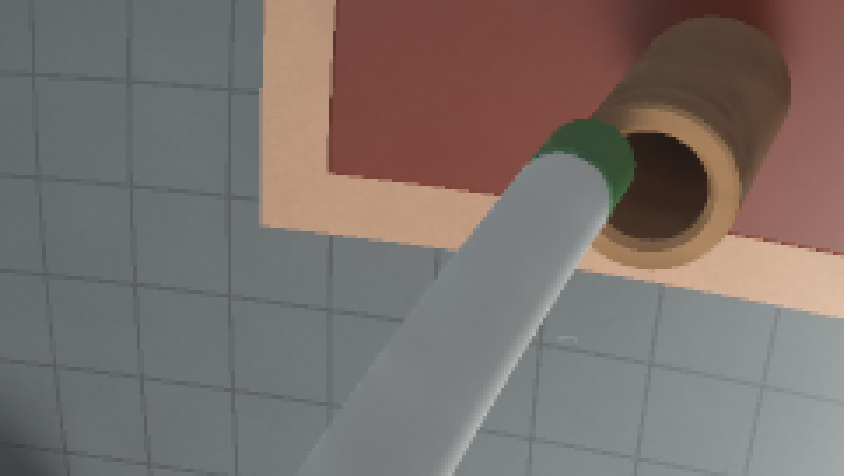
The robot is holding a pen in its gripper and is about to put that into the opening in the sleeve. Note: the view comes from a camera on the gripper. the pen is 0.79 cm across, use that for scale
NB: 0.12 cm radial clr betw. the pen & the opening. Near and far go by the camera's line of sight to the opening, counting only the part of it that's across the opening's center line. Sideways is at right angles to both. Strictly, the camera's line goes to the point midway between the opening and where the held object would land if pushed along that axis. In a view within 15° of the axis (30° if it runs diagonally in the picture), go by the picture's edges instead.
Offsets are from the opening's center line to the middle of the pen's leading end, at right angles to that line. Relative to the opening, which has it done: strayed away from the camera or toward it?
toward
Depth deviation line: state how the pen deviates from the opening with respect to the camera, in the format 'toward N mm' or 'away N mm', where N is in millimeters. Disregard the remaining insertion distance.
toward 1 mm
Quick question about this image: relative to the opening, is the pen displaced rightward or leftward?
It's displaced leftward.
